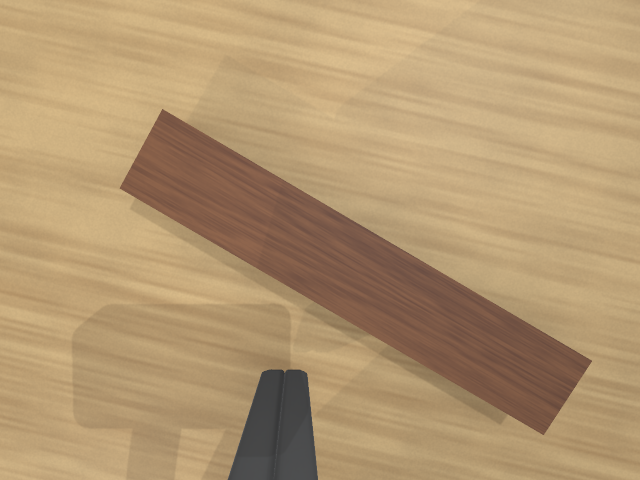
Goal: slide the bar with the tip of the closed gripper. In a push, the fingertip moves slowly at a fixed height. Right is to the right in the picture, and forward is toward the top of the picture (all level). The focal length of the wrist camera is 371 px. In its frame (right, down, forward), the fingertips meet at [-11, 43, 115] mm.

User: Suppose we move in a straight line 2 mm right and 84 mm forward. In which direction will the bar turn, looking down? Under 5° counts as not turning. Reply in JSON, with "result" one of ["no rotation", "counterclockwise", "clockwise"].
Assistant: {"result": "clockwise"}

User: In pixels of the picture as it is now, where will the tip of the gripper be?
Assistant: [289, 102]

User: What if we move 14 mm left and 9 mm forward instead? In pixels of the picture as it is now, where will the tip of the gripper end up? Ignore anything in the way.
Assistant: [240, 349]

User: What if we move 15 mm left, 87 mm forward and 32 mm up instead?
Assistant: [197, 43]

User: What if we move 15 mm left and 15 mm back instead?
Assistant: [239, 424]

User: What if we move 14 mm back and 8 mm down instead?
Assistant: [288, 410]

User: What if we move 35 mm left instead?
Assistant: [175, 377]
